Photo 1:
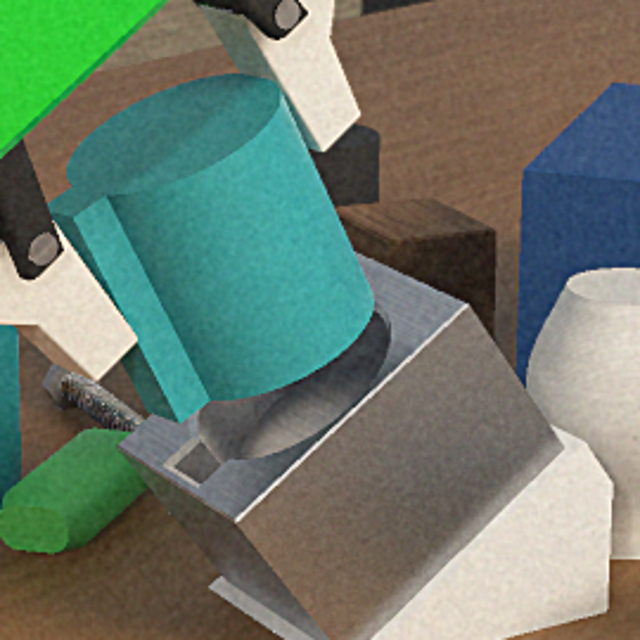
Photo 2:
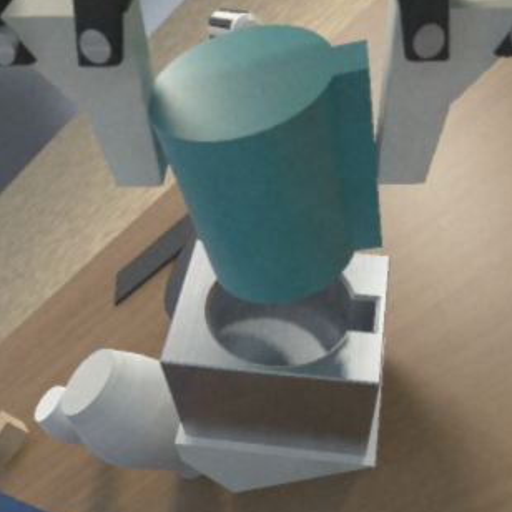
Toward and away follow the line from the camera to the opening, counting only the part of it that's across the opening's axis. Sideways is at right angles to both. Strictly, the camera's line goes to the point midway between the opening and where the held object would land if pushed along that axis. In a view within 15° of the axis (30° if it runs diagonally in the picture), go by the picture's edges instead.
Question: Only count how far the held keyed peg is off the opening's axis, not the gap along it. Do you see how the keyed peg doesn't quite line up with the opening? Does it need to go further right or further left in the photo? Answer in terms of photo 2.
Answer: It needs to go further left.
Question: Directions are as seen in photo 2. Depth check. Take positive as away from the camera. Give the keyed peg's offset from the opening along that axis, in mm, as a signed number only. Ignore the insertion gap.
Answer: +7
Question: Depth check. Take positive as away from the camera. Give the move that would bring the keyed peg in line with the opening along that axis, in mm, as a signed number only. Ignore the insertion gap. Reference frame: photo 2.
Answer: -7
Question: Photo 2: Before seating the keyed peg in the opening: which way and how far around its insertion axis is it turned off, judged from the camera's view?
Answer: counterclockwise 7.2°
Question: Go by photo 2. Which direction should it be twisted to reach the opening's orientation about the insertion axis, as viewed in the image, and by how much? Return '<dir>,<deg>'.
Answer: clockwise,7.2
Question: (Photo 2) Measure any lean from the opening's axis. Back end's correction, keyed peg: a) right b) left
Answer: a
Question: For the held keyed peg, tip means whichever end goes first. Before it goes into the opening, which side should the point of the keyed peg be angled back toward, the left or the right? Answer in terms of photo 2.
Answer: It should be angled back toward the left.
